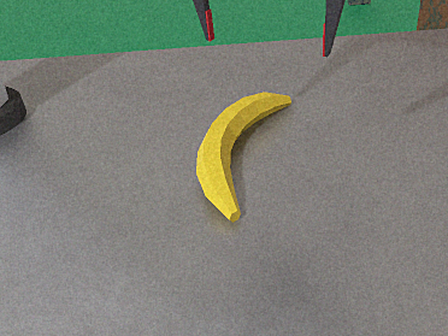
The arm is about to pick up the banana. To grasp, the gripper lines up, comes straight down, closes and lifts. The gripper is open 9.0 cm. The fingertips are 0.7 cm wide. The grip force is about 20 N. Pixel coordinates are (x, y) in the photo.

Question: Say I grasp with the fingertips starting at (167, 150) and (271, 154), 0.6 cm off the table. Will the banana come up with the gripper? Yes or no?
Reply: Yes
